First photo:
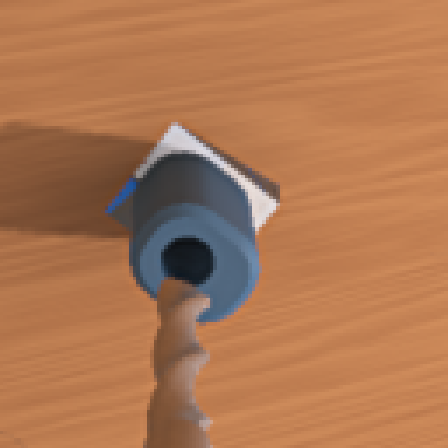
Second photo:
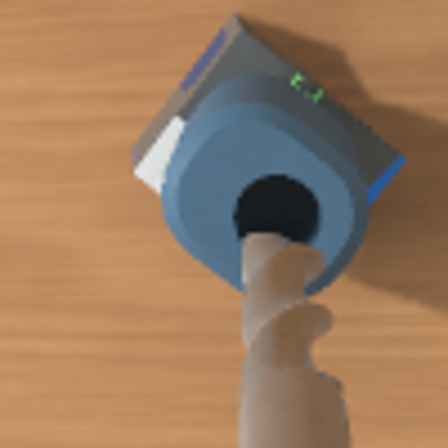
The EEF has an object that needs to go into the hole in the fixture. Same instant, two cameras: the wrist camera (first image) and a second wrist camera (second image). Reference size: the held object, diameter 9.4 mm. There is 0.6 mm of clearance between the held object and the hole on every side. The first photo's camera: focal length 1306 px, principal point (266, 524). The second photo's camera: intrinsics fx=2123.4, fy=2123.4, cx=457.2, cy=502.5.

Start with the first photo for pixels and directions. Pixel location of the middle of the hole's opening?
(187, 262)
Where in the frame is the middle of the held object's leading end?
(184, 293)
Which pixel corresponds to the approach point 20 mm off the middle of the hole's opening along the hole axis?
(189, 306)
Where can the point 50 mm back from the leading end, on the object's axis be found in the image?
(178, 420)
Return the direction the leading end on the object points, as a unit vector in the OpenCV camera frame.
[-0.04, -0.52, 0.85]
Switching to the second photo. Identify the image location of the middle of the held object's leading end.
(282, 256)
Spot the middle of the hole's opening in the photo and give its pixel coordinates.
(277, 218)
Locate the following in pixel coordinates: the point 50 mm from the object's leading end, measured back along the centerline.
(291, 389)
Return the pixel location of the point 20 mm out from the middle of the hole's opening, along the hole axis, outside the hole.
(274, 249)
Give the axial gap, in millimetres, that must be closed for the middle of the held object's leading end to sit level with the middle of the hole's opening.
17.4 mm
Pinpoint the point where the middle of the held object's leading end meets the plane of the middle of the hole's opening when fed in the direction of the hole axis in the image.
(284, 228)
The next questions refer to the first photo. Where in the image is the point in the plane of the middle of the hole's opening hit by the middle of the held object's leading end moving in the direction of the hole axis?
(183, 255)
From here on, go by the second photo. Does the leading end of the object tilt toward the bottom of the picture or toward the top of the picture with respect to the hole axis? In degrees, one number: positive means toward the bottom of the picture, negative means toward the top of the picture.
-3
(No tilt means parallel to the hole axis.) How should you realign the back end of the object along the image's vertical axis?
Tilt it up
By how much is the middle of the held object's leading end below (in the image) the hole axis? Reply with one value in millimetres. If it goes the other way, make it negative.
1.3
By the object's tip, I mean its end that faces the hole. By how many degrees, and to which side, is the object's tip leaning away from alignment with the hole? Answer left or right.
2 degrees, left
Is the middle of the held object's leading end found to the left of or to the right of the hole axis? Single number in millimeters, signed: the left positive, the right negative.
-0.8
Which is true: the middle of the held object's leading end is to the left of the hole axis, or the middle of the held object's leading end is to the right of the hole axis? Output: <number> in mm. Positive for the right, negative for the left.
0.8
